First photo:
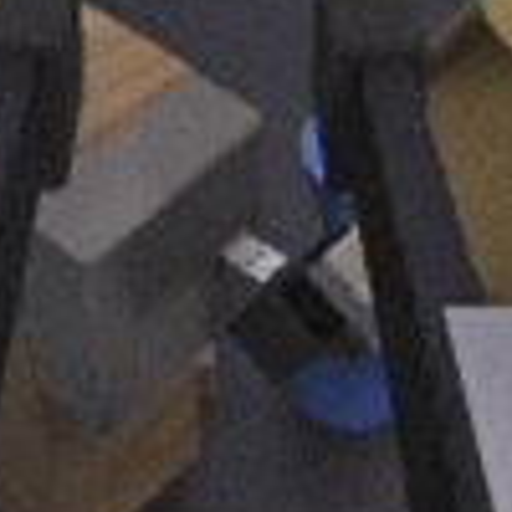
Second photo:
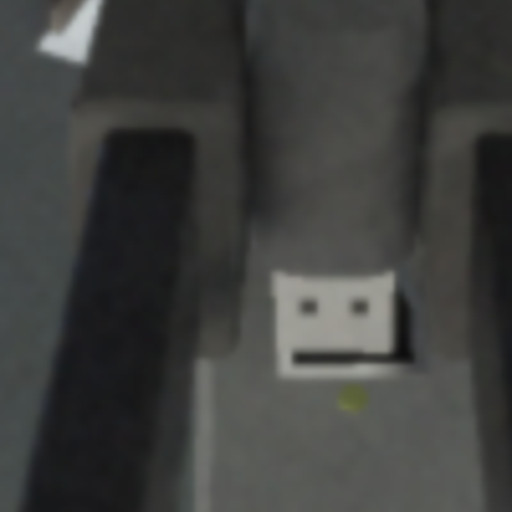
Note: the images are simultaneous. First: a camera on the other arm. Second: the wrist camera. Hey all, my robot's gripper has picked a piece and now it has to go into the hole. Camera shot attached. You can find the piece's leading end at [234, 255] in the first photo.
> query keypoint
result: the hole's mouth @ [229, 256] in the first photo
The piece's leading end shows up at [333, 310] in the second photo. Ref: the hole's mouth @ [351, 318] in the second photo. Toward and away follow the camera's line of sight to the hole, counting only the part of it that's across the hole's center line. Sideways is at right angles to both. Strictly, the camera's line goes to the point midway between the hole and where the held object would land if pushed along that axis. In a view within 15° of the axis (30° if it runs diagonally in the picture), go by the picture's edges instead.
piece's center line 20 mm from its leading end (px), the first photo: [306, 303]
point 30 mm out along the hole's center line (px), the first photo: [340, 330]
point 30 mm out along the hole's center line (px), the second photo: [356, 42]
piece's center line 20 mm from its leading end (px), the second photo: [335, 135]
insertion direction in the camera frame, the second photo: [-0.01, 0.63, 0.78]
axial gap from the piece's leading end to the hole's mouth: 0 mm
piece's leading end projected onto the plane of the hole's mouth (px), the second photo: [333, 312]
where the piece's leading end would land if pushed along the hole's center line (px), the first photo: [233, 254]

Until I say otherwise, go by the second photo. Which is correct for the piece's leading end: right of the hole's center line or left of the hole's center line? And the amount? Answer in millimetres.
1 mm left

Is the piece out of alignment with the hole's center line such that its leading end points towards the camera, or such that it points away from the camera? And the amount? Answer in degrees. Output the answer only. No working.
0°

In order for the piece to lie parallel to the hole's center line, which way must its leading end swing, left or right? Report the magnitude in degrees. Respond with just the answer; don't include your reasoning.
0°

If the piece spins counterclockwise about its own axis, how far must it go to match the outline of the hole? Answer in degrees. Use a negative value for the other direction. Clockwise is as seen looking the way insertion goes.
1

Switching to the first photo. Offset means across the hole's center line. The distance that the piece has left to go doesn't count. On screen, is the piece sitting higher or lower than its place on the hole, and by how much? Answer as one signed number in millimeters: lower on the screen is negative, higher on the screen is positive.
+1 mm

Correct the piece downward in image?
Yes
